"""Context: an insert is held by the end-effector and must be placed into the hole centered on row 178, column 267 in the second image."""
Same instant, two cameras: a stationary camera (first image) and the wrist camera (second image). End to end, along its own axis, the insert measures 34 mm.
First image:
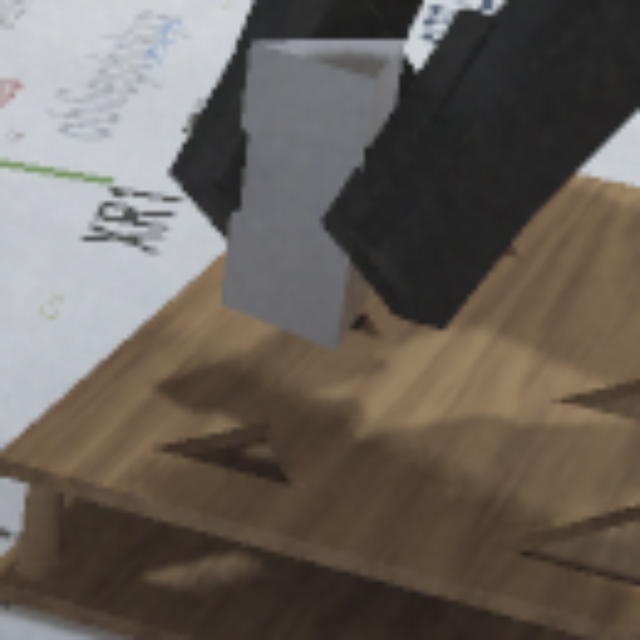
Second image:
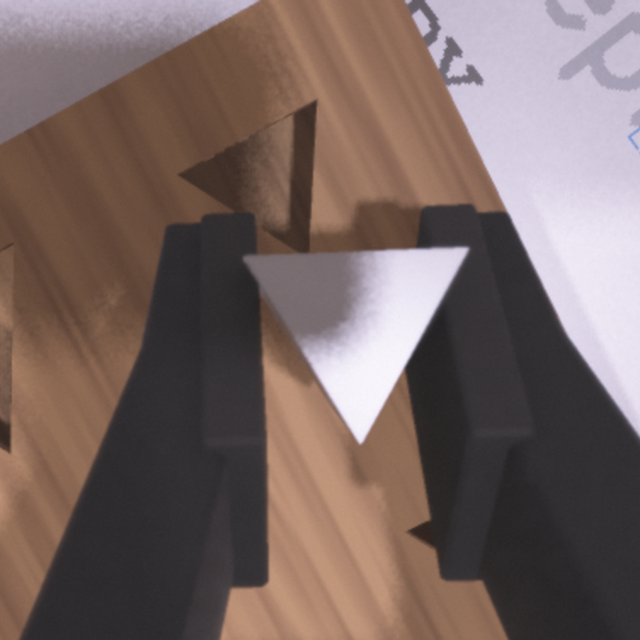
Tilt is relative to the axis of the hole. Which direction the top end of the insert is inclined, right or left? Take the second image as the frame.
It is inclined to the right.
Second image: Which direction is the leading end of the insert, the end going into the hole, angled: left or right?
left
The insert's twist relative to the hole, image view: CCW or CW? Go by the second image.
CW
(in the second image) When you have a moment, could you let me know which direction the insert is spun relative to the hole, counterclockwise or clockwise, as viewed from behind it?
Clockwise
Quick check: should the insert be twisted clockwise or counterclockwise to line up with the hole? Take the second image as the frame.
counterclockwise
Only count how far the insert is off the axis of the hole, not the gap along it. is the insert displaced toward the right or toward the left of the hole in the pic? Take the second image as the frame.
toward the right
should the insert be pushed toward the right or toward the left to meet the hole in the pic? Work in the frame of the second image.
toward the left
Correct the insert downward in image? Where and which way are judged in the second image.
No
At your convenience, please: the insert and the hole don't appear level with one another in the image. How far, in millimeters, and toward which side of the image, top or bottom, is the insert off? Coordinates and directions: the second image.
Toward the bottom, 16.7 mm
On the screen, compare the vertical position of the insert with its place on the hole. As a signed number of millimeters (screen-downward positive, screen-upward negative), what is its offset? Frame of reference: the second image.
+16.7 mm
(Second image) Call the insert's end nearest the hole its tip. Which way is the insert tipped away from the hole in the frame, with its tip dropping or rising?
dropping
